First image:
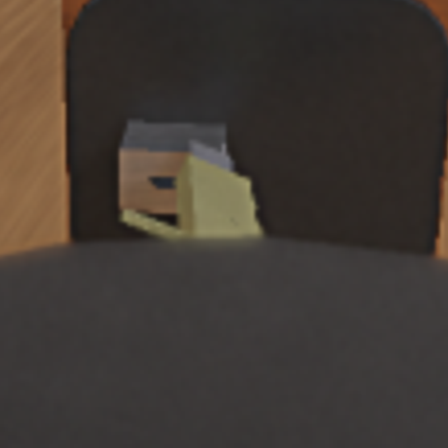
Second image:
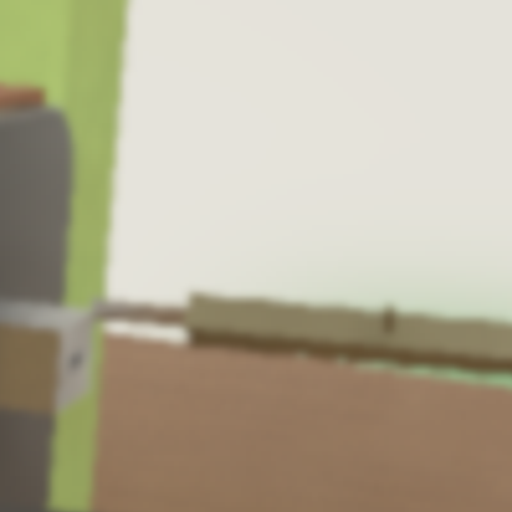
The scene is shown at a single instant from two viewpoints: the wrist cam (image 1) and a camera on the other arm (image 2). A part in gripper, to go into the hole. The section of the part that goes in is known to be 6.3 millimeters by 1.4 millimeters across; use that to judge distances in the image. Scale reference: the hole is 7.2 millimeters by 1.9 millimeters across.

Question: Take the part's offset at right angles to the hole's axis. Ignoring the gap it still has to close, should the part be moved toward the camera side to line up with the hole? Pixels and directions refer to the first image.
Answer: No
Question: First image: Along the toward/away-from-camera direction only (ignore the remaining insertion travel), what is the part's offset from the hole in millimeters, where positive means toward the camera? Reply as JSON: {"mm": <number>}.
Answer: {"mm": 6.0}
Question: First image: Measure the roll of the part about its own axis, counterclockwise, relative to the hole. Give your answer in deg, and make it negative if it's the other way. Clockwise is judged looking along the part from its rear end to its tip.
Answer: -23.9
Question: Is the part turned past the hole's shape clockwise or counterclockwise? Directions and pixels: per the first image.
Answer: clockwise
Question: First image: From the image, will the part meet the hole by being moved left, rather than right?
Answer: Yes
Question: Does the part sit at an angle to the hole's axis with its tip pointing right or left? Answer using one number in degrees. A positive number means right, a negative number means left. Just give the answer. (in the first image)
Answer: -5.5
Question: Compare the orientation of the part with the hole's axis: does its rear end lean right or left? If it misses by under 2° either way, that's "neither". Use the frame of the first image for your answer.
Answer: right
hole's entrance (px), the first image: (171, 183)
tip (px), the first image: (208, 151)
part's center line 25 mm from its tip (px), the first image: (218, 222)
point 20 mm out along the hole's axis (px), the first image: (160, 240)
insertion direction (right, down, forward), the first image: [0.01, -0.42, 0.91]
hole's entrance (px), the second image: (75, 361)
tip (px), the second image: (94, 310)
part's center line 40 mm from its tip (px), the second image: (439, 343)
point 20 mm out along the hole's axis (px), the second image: (245, 381)
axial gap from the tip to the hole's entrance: 0.5 mm
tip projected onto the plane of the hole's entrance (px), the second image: (90, 309)
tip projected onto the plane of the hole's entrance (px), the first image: (208, 150)
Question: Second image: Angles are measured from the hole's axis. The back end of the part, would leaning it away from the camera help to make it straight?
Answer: No
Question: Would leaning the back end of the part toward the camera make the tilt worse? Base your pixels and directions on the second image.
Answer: No
